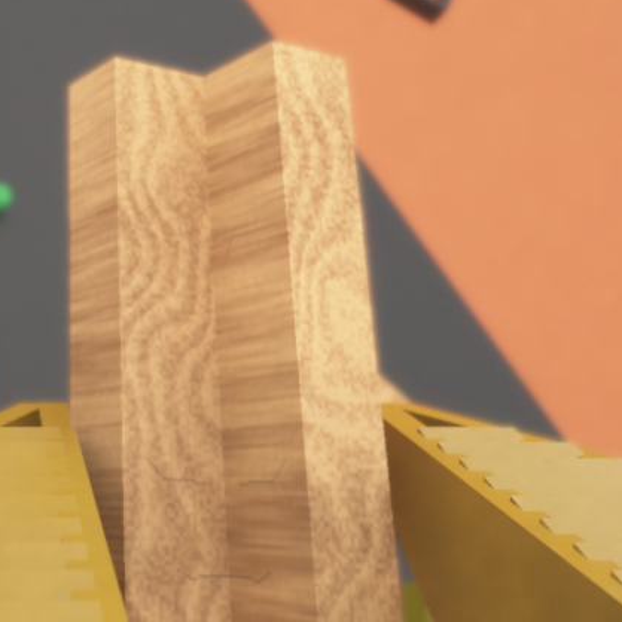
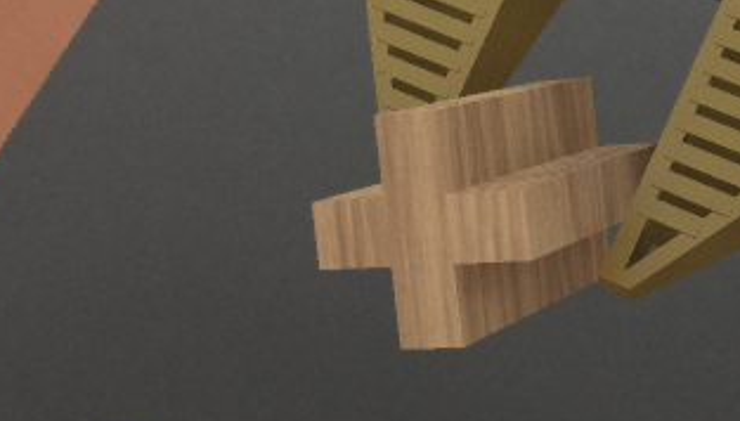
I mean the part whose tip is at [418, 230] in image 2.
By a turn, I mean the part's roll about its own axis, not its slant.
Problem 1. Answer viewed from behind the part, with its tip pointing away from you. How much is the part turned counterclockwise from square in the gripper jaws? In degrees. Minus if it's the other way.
-26

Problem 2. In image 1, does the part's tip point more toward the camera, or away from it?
Away

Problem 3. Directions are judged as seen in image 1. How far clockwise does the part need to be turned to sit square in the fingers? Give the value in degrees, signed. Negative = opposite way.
-26
